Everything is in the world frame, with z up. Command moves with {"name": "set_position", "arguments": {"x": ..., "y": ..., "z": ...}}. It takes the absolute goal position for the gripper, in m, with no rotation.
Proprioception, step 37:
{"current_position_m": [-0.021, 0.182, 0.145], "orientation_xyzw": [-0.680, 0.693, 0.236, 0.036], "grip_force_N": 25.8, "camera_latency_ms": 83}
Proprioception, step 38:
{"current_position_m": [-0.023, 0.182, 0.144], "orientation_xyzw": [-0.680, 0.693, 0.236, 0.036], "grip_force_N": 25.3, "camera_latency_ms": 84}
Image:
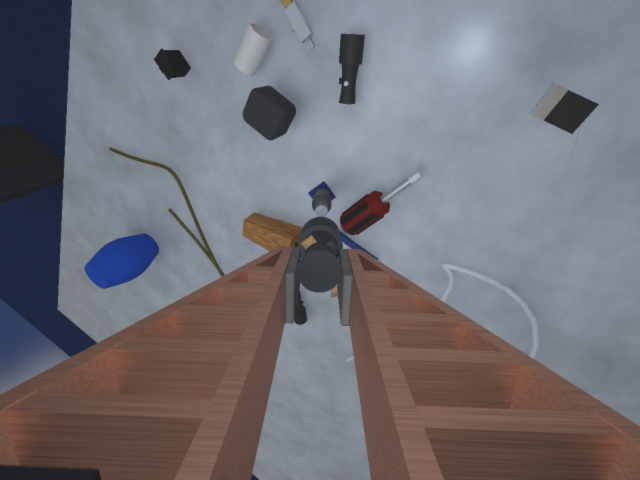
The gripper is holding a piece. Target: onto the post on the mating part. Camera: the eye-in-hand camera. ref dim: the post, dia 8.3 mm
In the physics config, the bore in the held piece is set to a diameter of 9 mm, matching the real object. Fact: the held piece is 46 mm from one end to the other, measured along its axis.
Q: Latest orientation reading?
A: [-0.680, 0.693, 0.236, 0.036]

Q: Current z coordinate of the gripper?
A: 0.144 m
